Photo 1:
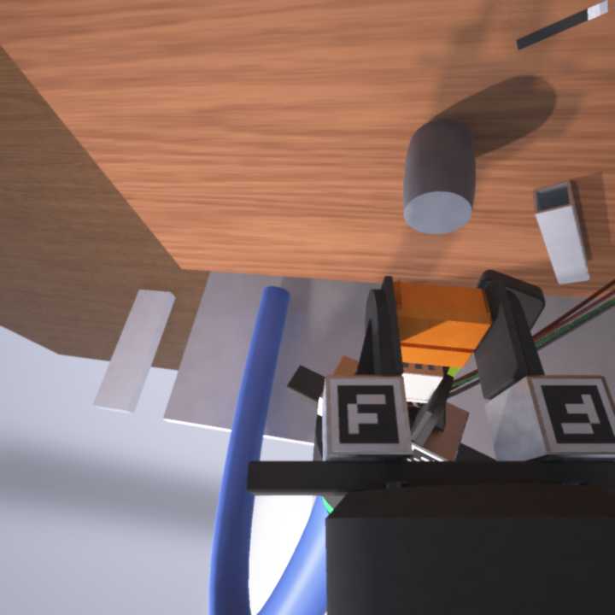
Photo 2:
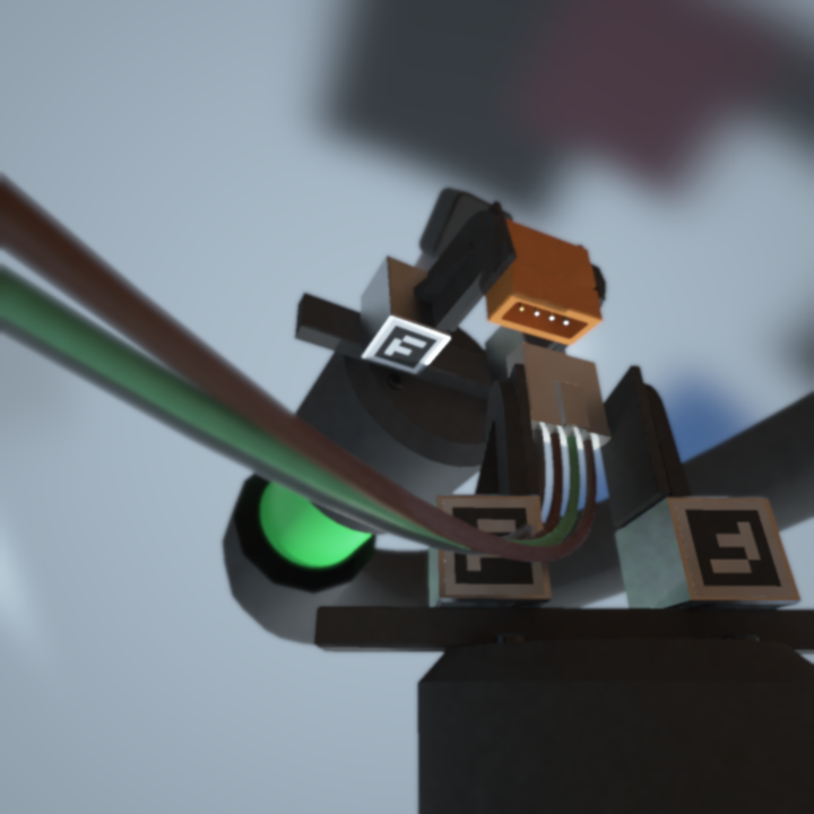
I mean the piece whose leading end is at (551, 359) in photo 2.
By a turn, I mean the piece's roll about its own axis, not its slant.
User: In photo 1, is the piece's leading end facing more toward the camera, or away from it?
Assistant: toward
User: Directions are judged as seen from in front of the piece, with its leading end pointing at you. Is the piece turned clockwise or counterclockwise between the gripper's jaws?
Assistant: counterclockwise
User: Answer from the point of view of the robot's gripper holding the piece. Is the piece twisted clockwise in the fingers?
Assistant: yes
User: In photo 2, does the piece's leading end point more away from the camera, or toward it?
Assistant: away
